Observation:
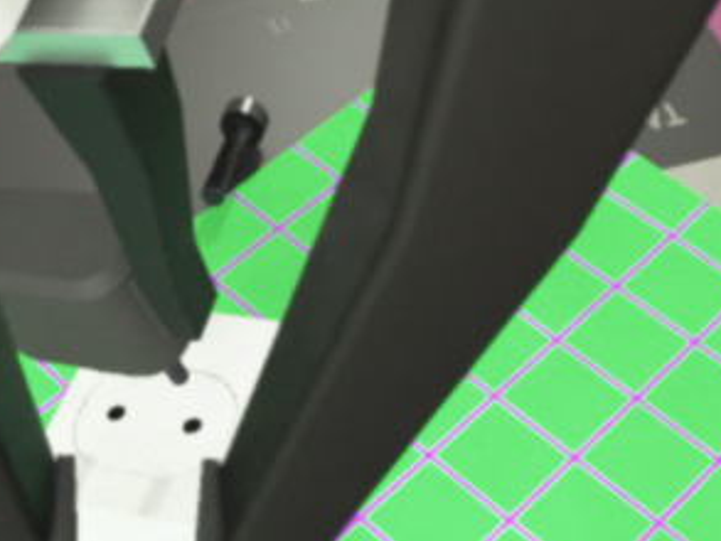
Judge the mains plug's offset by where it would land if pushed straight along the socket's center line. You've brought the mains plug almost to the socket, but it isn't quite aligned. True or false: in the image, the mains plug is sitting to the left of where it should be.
False
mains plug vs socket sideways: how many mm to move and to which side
1.8 mm, left
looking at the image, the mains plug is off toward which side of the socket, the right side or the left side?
the right side
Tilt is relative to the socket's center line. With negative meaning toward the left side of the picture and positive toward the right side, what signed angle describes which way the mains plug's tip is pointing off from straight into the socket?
+9°
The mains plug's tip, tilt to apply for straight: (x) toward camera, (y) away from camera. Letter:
x
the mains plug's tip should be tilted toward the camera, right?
yes
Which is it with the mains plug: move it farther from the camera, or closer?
Move it closer to the camera, 2.3 mm.
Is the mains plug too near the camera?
No
